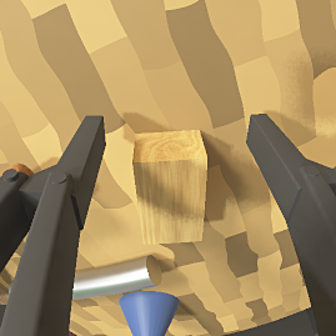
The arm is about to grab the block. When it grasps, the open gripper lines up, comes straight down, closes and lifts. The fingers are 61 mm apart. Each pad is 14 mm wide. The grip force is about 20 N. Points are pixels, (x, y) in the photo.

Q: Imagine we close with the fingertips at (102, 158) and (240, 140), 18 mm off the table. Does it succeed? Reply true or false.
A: true
